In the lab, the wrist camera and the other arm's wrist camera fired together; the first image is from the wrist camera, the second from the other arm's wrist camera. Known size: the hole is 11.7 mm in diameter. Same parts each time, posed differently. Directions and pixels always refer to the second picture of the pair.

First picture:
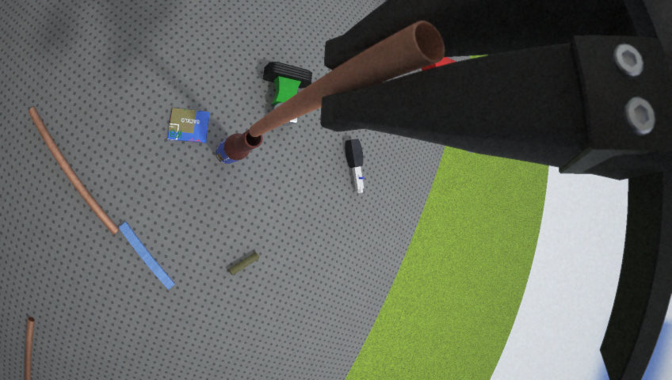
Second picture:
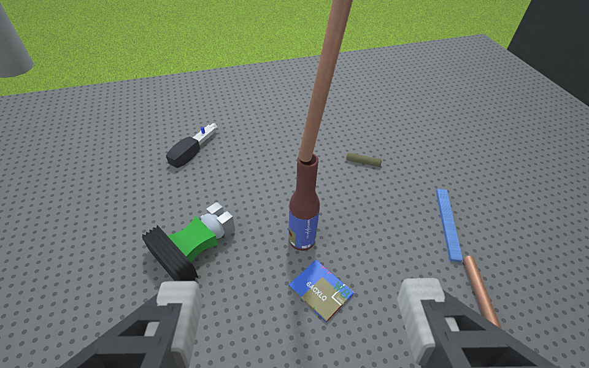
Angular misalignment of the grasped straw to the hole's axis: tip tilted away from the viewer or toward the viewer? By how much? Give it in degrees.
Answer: 1° away
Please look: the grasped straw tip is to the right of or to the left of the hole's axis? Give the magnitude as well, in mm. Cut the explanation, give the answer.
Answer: 2 mm left
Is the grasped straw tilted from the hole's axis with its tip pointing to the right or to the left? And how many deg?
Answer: 7° left
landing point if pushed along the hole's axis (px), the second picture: [304, 162]

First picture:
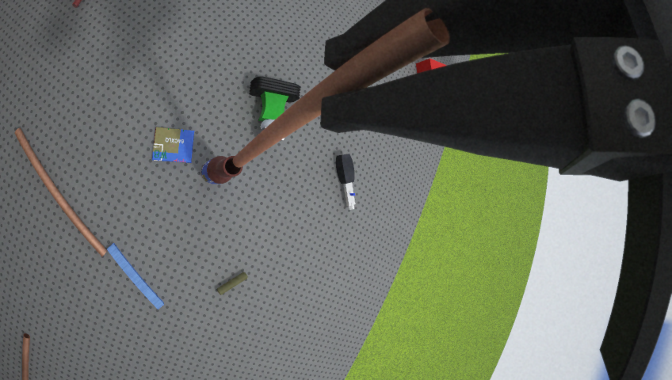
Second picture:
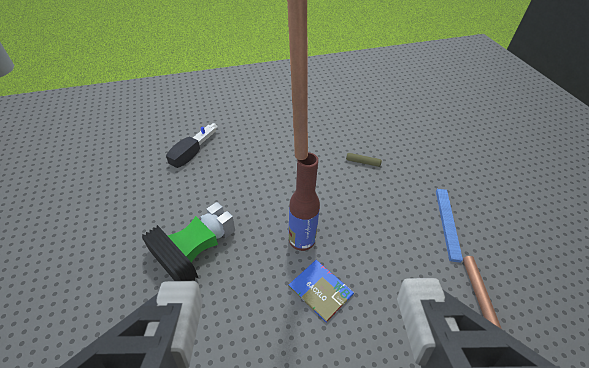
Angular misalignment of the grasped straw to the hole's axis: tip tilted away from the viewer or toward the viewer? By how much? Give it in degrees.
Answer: 5° away
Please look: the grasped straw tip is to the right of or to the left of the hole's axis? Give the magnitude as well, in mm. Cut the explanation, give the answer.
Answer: 5 mm left
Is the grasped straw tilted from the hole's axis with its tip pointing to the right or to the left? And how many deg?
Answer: 3° right
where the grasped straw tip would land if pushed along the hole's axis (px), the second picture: [301, 159]
